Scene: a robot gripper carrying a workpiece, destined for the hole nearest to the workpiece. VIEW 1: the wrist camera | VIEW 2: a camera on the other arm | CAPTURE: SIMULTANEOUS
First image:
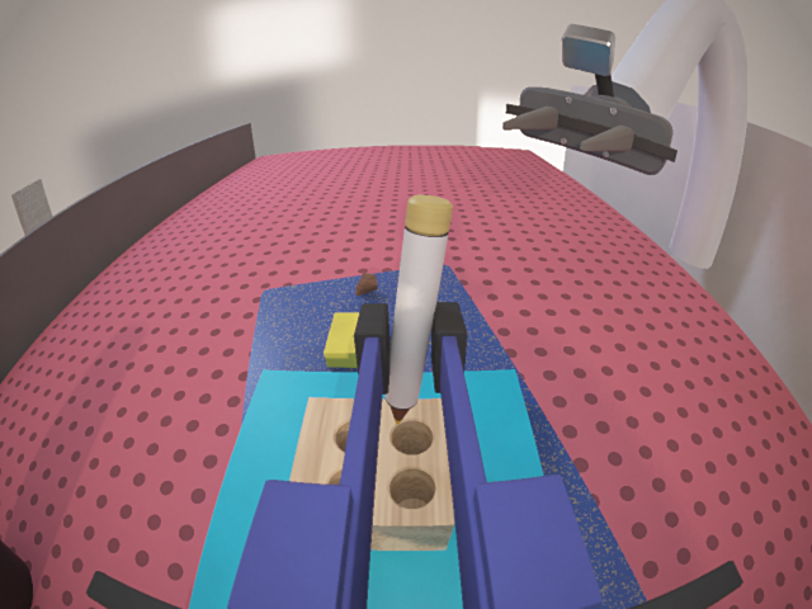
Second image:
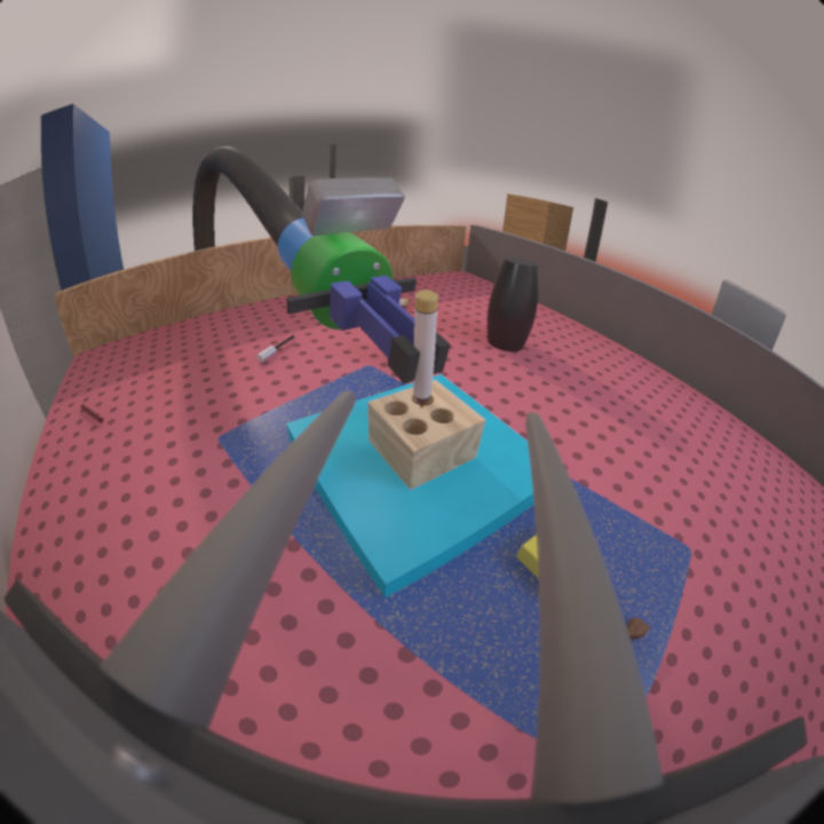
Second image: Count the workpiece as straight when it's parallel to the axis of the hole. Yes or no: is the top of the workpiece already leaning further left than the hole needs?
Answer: yes
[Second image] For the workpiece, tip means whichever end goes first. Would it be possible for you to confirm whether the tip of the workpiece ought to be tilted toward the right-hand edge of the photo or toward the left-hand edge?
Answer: It ought to be tilted toward the left-hand edge.
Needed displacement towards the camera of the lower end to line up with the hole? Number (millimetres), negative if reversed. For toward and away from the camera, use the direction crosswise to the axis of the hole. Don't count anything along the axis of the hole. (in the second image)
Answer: 4.9
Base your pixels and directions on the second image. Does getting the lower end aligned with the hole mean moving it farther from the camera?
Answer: No
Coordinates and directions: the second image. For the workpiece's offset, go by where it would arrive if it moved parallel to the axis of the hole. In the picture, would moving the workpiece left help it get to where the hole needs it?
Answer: Yes
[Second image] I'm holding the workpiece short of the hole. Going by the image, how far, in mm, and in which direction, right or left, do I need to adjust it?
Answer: 3.5 mm, left
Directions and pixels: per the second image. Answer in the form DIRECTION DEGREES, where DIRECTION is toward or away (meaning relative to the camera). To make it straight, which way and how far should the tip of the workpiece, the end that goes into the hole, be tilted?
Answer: toward 10
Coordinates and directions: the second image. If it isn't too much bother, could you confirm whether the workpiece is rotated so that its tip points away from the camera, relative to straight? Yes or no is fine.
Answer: Yes
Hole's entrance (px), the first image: [412, 436]
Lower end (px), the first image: [397, 423]
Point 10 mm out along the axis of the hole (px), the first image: [412, 423]
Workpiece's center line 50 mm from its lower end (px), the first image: [413, 316]
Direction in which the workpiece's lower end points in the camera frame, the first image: [-0.12, 0.86, 0.49]
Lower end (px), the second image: [421, 408]
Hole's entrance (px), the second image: [414, 425]
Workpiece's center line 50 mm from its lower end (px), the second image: [424, 349]
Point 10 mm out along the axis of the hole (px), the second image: [415, 414]
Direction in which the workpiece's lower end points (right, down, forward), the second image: [-0.01, 0.71, 0.70]
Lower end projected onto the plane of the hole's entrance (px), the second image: [420, 421]
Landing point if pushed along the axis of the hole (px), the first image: [398, 439]
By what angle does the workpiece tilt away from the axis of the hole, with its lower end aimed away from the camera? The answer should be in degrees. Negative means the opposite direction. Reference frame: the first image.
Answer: -6
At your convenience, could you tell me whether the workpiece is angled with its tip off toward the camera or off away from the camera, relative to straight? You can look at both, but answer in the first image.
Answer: Toward
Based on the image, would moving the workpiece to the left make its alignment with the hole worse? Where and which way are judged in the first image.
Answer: Yes
